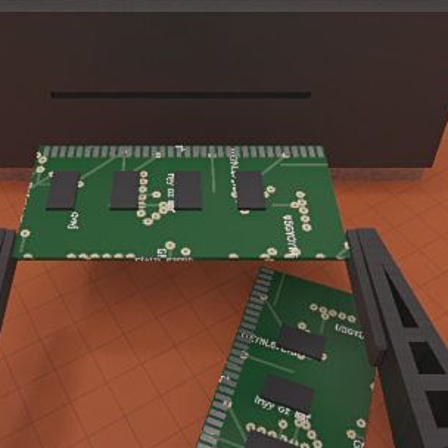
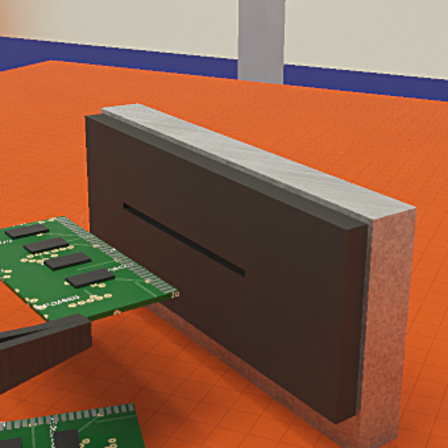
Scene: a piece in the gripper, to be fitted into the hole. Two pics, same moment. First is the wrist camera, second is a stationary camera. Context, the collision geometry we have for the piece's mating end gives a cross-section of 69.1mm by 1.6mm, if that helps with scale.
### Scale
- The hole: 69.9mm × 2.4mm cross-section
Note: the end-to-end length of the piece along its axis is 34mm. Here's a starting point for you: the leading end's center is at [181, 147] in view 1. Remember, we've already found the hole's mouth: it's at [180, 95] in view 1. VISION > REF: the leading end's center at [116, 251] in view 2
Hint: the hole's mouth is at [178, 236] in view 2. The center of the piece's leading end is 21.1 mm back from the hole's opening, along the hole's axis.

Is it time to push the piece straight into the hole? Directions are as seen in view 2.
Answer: Yes. It's lined up and straight, so push it straight in.
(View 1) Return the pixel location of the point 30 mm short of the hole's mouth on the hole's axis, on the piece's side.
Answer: [180, 173]
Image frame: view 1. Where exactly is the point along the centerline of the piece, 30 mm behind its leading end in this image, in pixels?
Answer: [181, 244]
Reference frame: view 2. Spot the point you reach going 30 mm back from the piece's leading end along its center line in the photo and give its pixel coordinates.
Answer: [15, 276]
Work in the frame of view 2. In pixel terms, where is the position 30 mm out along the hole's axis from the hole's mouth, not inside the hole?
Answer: [87, 258]
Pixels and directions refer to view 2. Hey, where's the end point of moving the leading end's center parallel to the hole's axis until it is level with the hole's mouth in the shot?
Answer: [178, 236]
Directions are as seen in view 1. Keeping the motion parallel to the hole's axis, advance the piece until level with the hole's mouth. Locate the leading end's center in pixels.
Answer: [181, 95]
